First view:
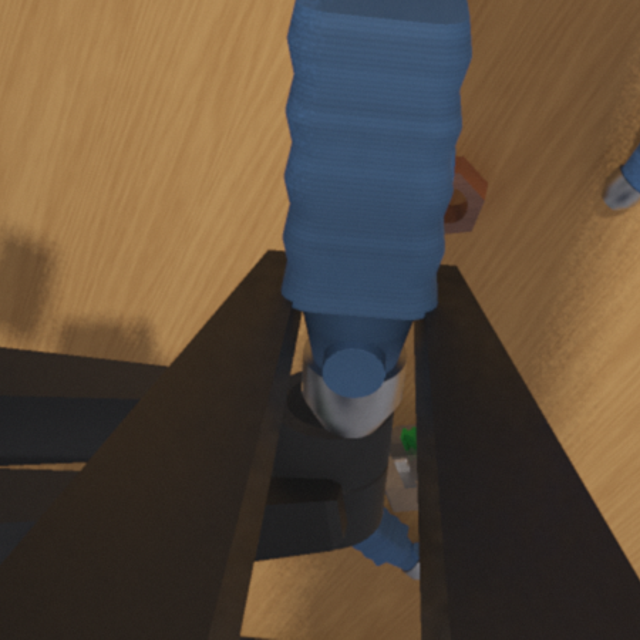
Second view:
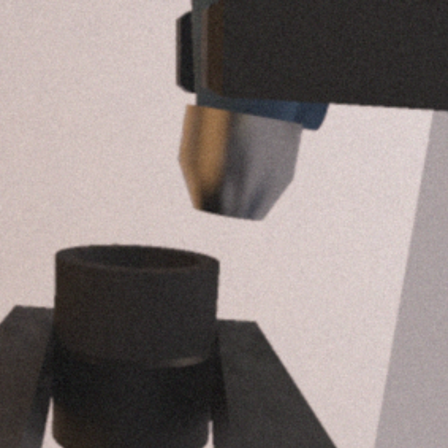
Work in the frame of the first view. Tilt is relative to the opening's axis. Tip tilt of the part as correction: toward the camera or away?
As correction, the tip should be tilted 6° toward the camera.
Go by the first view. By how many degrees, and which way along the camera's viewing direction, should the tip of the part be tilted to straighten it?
6° toward the camera
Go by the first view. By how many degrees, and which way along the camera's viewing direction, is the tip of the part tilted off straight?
6° away from the camera
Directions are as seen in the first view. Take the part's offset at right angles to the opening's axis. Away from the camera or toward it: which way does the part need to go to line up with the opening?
away
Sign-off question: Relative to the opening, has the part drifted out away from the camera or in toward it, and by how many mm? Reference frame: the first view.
In toward the camera, 11.6 mm
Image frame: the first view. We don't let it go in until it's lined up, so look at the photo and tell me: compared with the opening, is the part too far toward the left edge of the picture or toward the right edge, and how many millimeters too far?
Toward the right edge, 2.9 mm
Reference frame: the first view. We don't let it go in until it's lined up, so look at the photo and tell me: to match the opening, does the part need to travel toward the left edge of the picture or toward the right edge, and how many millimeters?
Toward the left edge, 2.9 mm
